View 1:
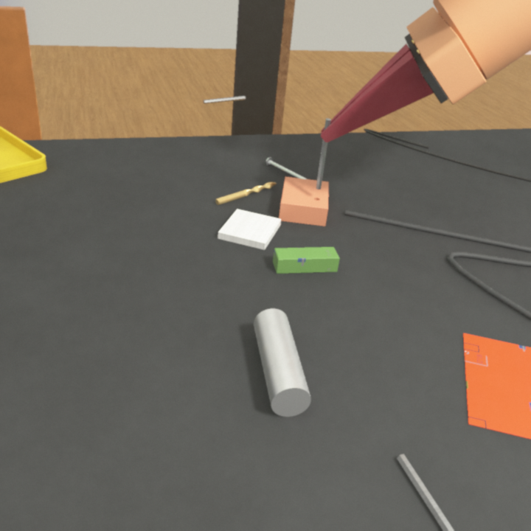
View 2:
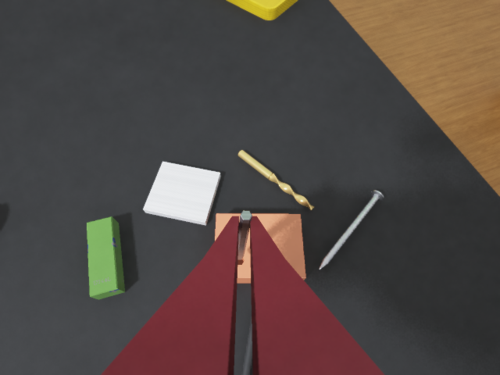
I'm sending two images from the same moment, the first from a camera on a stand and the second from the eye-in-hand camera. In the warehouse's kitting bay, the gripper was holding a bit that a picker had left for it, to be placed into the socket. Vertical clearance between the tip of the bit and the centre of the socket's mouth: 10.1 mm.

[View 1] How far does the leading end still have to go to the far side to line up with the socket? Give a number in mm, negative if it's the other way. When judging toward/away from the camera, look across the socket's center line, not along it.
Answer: 0
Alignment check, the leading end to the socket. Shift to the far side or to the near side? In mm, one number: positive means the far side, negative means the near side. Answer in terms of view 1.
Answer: 0
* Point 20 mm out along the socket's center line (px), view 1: (319, 178)
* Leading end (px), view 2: (239, 256)
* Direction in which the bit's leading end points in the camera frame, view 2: [-0.07, 0.47, 0.88]
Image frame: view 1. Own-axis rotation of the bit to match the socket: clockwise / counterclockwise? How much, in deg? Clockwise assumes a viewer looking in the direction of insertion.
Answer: Can't tell exactly from this view: probably between 16 degrees clockwise and 13 degrees counterclockwise. A closer look or another angle would help.
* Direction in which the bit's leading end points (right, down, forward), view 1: [-0.09, 0.86, 0.50]
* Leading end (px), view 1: (318, 188)
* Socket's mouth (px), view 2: (239, 260)
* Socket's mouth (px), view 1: (316, 199)
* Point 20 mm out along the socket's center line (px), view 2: (239, 251)
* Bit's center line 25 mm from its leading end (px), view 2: (241, 243)
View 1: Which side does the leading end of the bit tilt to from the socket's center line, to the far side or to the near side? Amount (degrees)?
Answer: 3 degrees to the near side
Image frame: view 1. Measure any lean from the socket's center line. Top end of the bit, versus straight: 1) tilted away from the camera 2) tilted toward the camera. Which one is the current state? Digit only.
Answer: 1
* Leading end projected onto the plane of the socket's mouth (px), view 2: (239, 260)
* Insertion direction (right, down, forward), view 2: [-0.02, 0.46, 0.89]
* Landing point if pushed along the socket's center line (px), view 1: (316, 199)
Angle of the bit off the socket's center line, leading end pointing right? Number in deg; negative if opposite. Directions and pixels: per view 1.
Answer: 0
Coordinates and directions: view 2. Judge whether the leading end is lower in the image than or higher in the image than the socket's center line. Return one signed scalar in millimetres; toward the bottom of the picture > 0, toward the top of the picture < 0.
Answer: 0
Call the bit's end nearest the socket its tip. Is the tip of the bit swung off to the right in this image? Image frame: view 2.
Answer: No.
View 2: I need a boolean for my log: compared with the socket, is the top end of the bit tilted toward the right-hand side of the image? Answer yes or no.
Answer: yes
